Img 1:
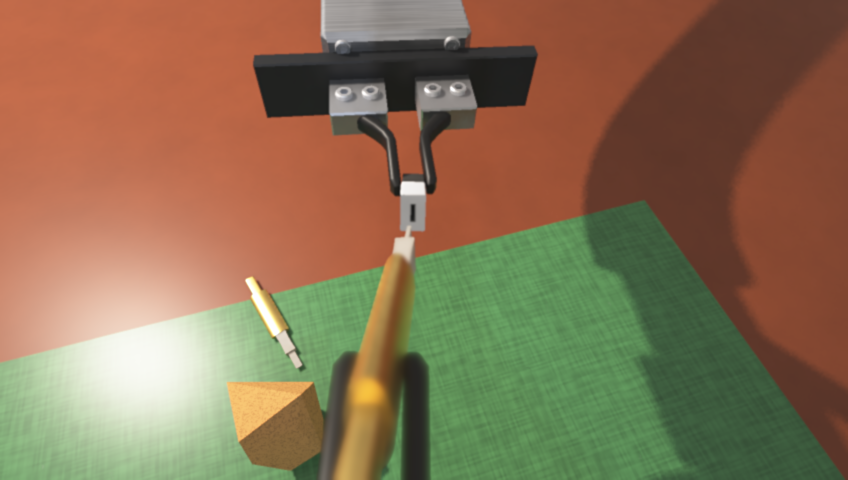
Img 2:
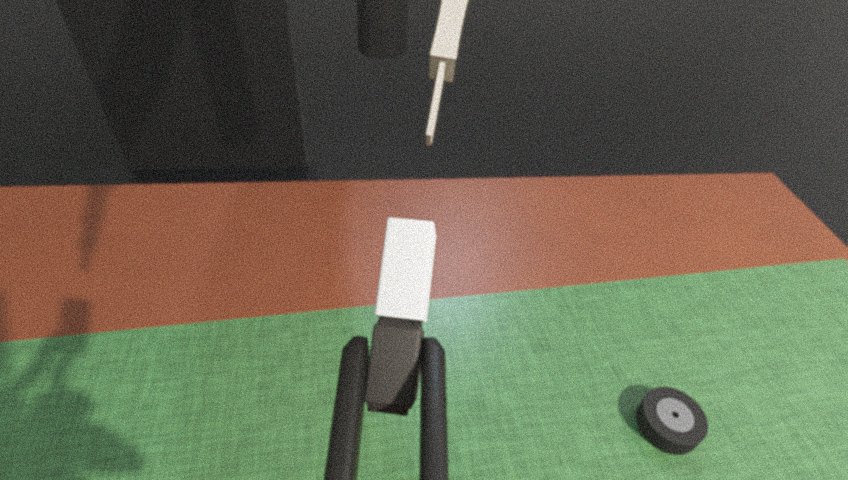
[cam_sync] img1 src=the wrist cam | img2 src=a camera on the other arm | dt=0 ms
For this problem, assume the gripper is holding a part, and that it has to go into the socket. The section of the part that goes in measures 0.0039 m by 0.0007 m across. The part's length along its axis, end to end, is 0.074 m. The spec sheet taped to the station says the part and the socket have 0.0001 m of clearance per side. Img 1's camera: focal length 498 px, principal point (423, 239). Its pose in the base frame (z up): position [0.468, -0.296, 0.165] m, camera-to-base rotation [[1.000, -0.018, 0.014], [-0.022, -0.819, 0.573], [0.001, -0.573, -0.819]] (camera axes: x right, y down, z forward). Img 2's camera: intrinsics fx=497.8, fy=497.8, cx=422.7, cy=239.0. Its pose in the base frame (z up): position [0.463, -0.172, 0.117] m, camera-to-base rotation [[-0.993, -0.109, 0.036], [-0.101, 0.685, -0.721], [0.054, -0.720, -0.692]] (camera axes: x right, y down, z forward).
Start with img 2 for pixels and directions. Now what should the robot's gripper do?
Tilt the part's rear end 4 degrees left, pivoting on its leading end. Twist it 4 degrees clockwise, as seen from its rear end. Move the part 1 mm left and 1 mm towards the camera. Then push it straight in.

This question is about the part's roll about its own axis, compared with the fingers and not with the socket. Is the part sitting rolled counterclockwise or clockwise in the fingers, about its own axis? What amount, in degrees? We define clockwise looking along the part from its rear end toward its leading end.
4 degrees counterclockwise

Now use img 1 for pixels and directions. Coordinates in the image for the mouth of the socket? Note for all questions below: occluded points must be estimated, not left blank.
(412, 213)

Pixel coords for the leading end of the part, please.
(409, 234)

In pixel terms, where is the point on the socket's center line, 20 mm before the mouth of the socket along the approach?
(412, 241)

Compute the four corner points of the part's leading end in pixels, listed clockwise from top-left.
(407, 225), (410, 225), (411, 242), (408, 242)

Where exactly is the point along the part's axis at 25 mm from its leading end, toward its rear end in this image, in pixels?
(399, 283)

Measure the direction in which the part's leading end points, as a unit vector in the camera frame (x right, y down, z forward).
[0.04, -0.34, 0.94]

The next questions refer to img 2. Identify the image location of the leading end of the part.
(428, 140)

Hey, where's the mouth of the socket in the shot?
(412, 228)

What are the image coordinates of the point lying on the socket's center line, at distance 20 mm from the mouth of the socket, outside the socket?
(429, 94)

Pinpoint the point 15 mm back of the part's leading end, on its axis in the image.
(446, 47)

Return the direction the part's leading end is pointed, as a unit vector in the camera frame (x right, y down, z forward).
[-0.18, 0.97, -0.19]

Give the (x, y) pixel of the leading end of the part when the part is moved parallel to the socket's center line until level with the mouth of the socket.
(418, 229)

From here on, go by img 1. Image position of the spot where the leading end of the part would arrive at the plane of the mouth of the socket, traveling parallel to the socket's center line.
(410, 215)

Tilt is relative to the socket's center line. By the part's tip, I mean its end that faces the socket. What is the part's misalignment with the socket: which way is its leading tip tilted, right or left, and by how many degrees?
Right, 4 degrees

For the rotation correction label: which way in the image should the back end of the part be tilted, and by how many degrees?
Right, 4°

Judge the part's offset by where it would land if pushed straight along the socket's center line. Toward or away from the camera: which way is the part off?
Away from the camera
